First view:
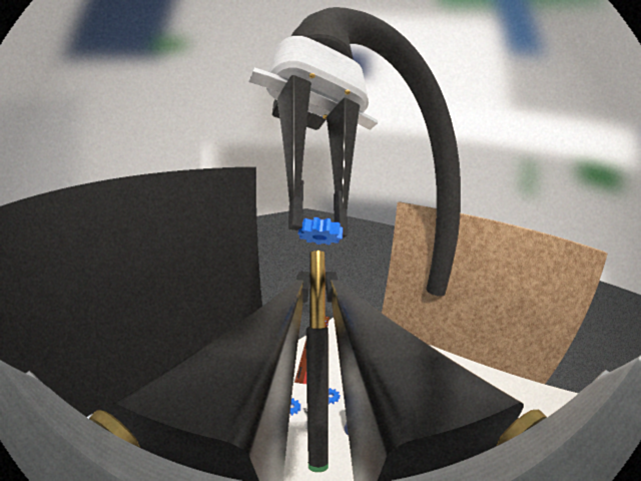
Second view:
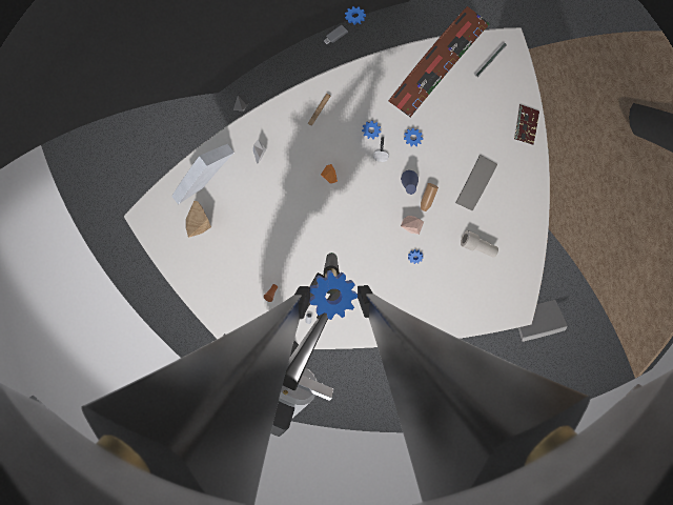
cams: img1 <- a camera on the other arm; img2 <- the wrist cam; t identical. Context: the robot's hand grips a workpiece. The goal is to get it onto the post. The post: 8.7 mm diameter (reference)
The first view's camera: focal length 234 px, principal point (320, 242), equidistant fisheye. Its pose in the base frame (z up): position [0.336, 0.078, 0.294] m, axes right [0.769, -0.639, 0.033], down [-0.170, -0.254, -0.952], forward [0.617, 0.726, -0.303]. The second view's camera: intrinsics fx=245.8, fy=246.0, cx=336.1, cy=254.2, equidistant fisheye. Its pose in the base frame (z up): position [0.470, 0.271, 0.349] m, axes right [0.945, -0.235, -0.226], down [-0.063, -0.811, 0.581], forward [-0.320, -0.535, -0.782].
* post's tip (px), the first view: (317, 252)
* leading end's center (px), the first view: (319, 237)
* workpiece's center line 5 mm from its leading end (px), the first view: (320, 229)
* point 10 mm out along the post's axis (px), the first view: (317, 236)
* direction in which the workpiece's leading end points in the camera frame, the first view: [-0.10, 0.94, -0.32]
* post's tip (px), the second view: (330, 287)
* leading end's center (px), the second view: (332, 293)
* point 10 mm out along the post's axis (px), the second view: (330, 291)
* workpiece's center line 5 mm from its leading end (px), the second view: (333, 295)
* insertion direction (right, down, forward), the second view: [-0.02, -0.11, 0.99]
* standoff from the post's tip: 9.1 mm
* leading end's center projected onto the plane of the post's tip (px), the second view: (332, 289)
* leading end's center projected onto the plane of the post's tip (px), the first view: (319, 252)
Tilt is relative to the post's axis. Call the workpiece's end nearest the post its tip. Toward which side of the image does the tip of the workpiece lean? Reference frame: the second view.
Left
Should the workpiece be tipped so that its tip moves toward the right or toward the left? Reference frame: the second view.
Its tip should move toward the right.
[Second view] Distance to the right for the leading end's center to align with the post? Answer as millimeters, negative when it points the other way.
-0.9
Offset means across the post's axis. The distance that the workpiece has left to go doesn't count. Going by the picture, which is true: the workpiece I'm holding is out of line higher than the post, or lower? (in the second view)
lower
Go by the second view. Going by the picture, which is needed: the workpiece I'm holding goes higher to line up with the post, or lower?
higher
